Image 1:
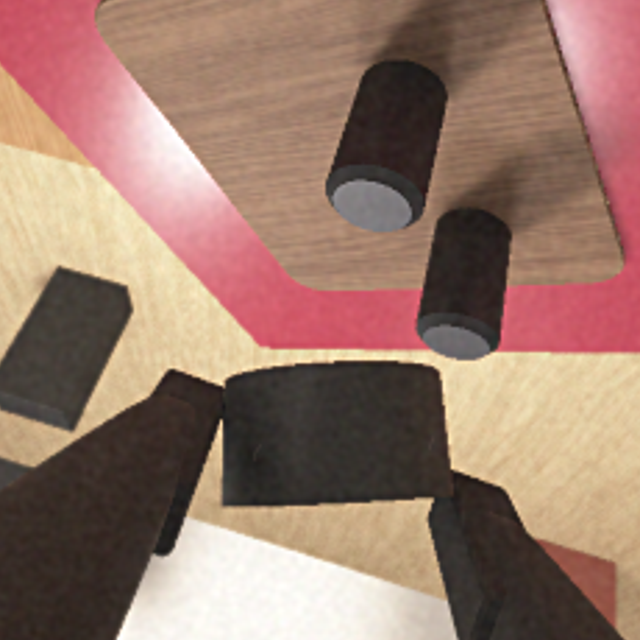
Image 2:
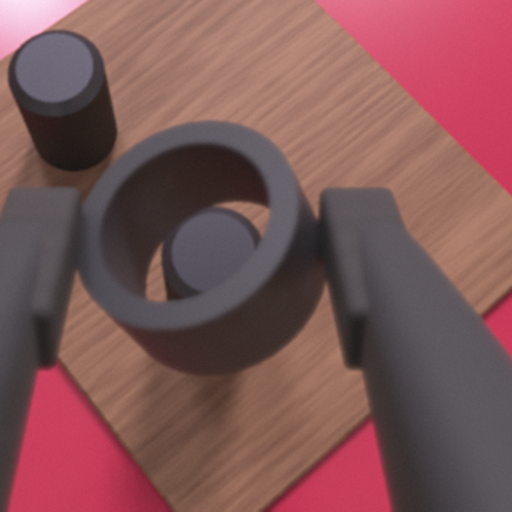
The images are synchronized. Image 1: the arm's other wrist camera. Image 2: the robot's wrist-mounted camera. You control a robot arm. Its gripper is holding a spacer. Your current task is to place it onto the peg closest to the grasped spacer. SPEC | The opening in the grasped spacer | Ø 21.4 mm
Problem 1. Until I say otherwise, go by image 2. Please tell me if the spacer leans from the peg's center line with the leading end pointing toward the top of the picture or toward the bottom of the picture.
Down
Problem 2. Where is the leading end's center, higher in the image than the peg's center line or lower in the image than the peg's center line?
Lower
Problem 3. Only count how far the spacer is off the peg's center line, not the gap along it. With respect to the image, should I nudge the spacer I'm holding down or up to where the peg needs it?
up
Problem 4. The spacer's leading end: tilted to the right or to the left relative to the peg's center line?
Right
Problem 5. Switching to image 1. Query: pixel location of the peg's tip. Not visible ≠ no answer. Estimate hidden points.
(371, 207)
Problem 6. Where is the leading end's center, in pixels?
(332, 377)
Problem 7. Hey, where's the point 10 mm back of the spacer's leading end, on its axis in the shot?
(336, 461)
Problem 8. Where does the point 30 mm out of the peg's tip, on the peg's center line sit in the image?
(328, 361)
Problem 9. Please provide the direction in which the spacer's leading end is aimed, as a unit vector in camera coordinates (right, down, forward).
[-0.05, -0.90, 0.43]
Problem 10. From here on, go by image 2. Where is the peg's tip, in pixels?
(213, 252)
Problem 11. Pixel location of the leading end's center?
(222, 273)
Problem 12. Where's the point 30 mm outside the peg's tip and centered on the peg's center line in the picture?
(215, 192)
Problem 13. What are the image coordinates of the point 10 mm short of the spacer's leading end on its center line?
(195, 235)
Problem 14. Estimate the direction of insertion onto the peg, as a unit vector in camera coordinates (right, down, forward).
[0.00, 0.36, 0.93]
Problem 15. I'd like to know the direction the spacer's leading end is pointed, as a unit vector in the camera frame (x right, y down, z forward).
[0.35, 0.53, 0.77]
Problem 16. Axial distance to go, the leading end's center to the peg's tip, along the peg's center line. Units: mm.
38 mm
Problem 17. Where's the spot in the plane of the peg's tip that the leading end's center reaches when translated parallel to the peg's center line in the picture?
(217, 333)
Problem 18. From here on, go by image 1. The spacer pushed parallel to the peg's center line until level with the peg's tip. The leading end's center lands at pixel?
(390, 159)
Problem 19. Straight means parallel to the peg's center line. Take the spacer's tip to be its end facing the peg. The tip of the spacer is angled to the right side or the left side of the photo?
It is angled to the left side.
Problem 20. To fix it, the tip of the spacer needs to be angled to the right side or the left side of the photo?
It needs to be angled to the right side.
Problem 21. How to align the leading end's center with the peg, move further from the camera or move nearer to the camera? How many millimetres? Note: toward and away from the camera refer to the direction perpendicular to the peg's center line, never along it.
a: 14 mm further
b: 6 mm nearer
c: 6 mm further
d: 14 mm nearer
a
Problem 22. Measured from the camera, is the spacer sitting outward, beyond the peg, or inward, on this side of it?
Inward
